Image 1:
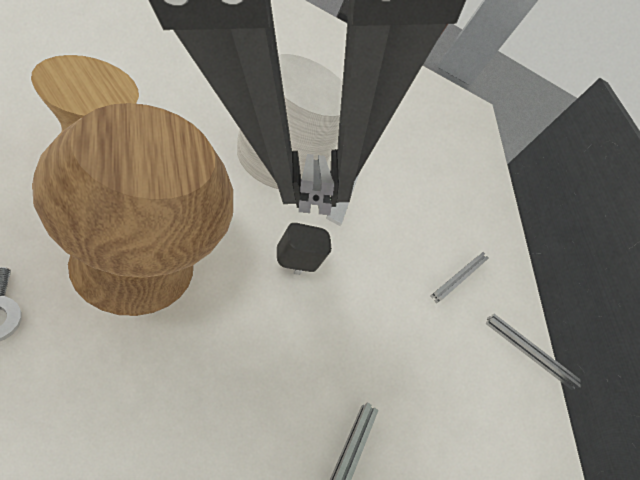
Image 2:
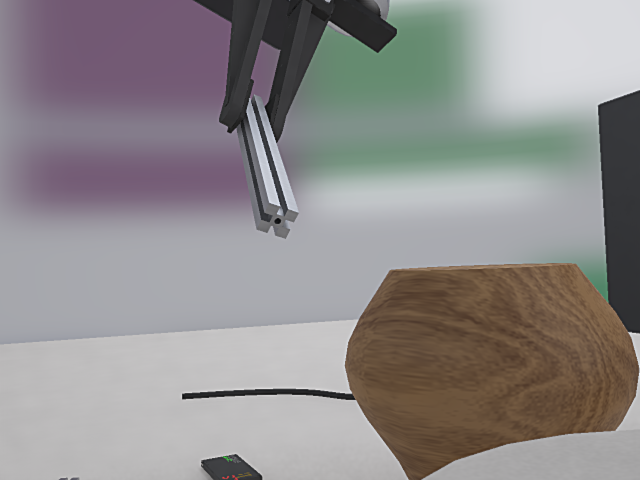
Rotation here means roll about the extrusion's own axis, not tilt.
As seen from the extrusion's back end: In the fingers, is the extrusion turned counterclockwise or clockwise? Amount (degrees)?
Clockwise, 8°
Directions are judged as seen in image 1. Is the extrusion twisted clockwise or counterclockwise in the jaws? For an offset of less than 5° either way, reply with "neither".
Clockwise
